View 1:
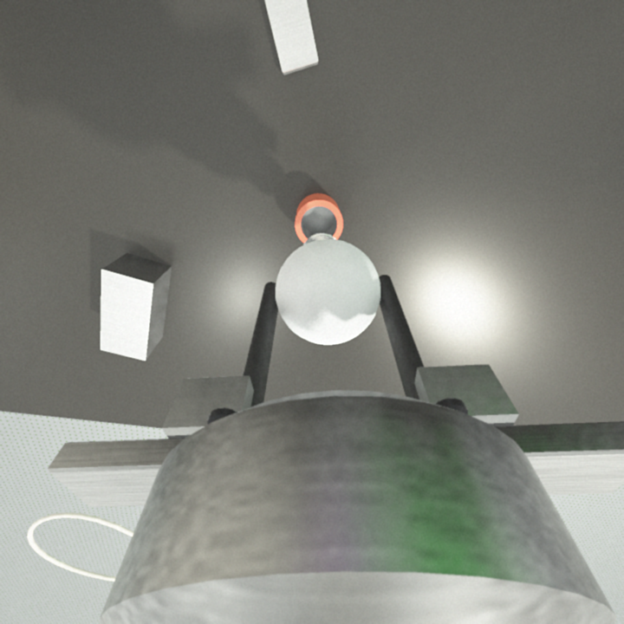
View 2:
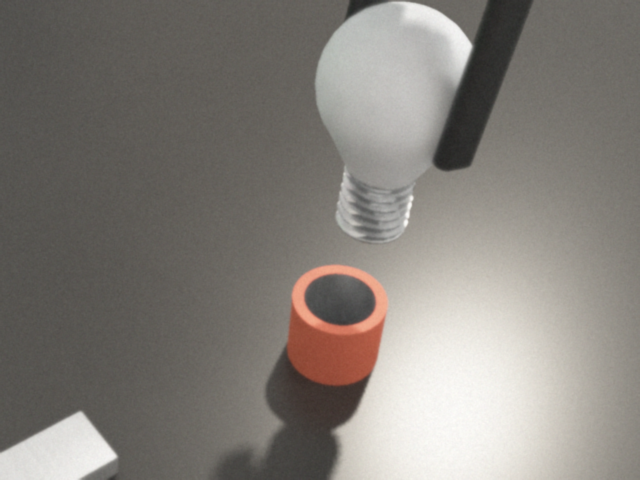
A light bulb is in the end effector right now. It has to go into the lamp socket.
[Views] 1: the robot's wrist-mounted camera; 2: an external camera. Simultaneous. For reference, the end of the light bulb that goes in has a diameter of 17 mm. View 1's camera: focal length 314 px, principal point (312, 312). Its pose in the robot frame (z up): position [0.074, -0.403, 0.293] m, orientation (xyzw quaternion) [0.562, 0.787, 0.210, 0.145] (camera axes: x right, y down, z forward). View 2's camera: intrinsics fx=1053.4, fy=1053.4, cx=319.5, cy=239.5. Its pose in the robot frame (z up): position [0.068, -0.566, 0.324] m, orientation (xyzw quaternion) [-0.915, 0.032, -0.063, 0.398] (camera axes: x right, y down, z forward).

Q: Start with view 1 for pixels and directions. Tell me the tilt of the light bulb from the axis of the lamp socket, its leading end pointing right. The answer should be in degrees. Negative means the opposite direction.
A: -1

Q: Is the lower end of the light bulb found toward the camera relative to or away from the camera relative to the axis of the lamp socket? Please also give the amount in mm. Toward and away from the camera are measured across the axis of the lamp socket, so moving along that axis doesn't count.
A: 5.4 mm away

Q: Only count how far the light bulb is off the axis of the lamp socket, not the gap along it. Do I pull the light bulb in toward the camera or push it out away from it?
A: Pull it in toward the camera, 5.4 mm.

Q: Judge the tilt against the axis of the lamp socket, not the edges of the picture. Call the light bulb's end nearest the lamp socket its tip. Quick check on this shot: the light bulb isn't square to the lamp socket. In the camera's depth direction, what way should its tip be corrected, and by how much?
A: Away from the camera, 3°
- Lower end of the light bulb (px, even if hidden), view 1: (320, 250)
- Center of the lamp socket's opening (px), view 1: (319, 225)
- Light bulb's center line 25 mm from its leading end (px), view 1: (324, 275)
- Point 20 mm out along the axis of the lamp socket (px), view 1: (320, 236)
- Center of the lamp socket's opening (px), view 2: (340, 298)
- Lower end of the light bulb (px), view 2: (370, 223)
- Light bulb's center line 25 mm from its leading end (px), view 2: (387, 136)
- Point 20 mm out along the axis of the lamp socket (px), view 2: (348, 240)
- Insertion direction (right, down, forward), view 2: [-0.09, 0.73, 0.67]
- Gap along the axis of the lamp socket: 23.7 mm
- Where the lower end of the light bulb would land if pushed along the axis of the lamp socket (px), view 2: (358, 292)
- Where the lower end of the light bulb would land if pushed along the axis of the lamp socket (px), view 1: (319, 235)
